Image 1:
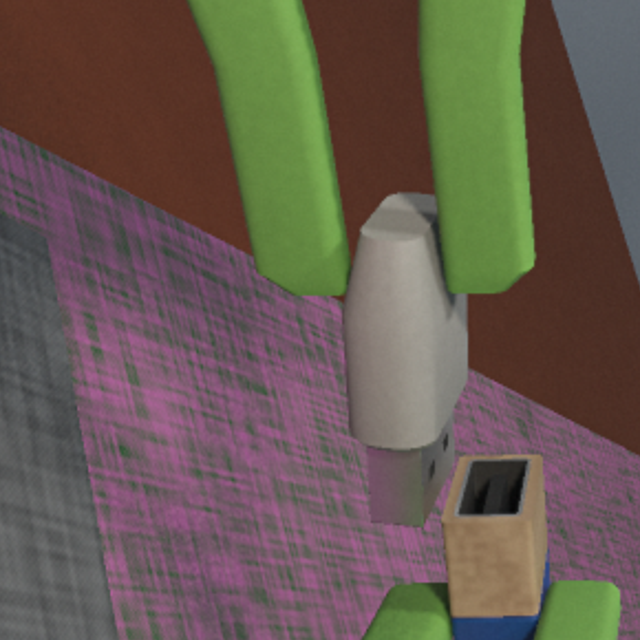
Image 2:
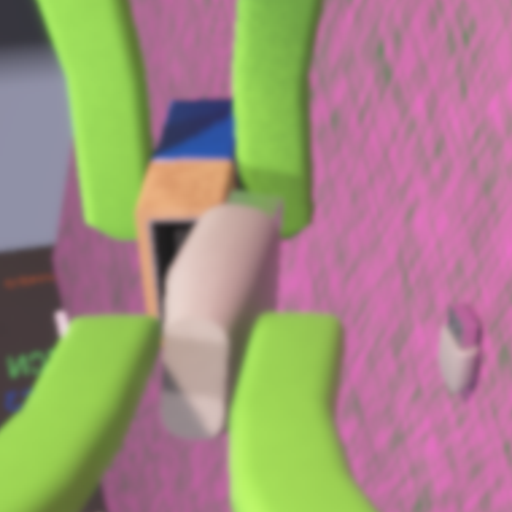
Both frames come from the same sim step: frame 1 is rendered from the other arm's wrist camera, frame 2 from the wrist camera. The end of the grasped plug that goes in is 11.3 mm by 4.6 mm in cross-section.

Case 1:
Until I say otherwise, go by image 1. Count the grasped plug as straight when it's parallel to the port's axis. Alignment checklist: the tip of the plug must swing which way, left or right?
right

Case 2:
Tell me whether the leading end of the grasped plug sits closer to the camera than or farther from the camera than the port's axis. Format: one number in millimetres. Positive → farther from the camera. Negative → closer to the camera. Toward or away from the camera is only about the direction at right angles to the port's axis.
-2

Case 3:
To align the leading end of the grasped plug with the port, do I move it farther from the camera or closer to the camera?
farther

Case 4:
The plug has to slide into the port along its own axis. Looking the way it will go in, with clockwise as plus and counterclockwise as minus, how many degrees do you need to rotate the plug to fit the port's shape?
-7°

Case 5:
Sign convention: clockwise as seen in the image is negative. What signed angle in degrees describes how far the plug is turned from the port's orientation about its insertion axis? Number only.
-7

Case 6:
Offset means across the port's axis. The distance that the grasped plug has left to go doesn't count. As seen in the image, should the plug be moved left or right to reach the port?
Right

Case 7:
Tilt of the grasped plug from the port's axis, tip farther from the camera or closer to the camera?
farther

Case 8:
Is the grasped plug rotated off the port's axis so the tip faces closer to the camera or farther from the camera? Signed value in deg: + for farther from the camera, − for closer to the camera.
7

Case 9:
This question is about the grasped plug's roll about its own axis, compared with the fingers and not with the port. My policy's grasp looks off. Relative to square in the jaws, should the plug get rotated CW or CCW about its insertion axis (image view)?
CCW

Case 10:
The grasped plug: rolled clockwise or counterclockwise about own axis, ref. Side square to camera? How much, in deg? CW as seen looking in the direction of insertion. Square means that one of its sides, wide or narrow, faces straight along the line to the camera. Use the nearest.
16° clockwise
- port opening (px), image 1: (494, 486)
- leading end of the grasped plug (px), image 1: (414, 492)
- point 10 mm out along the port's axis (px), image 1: (485, 383)
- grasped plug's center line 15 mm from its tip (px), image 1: (408, 338)
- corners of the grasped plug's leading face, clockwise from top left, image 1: (405, 458), (454, 464), (423, 529), (370, 523)
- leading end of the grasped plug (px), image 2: (254, 250)
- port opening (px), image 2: (185, 278)
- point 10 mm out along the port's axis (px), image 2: (171, 336)
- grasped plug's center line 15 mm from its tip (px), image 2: (221, 321)
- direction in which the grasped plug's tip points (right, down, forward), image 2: [0.07, -0.41, 0.91]
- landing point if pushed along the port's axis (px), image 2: (255, 244)
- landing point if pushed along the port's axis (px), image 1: (415, 504)
